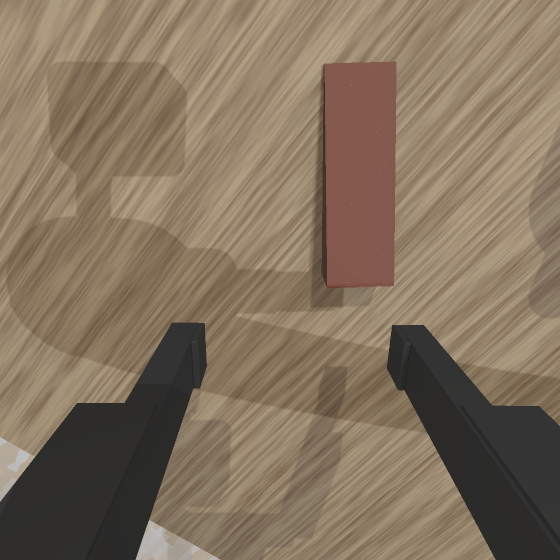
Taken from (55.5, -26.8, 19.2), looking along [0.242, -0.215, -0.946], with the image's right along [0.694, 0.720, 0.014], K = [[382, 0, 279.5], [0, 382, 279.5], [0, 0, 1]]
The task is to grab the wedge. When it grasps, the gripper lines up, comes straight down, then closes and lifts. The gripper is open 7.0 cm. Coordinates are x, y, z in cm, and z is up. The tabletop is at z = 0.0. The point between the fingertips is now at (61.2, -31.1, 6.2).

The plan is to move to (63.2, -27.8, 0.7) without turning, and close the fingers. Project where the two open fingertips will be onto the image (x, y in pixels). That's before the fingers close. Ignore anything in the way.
(295, 277) and (431, 279)

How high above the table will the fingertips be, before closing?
0.7 cm

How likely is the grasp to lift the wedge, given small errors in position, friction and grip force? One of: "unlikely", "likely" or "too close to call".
likely
